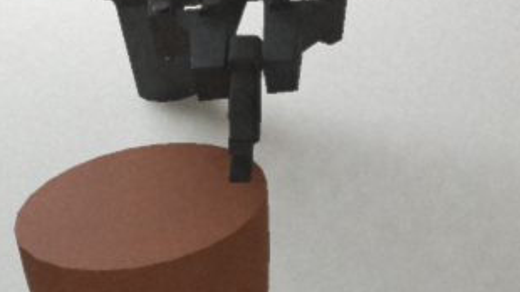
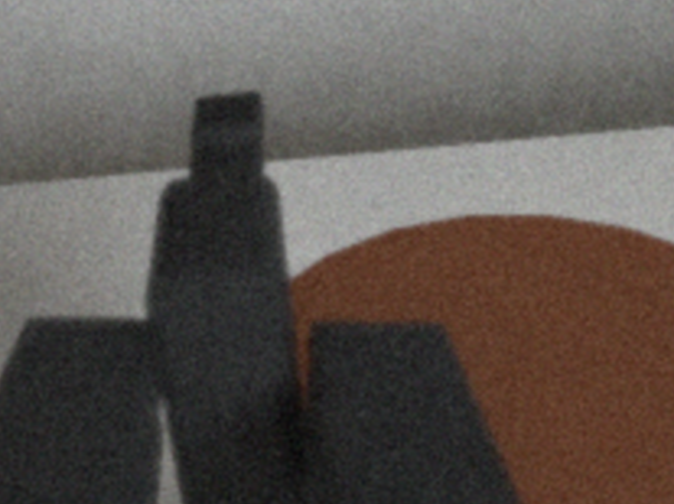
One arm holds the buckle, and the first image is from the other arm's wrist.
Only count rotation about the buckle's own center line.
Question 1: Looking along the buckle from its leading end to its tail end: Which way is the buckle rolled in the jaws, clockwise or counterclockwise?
clockwise

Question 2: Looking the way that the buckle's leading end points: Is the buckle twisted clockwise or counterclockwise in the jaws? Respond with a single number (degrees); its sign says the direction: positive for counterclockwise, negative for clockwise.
7
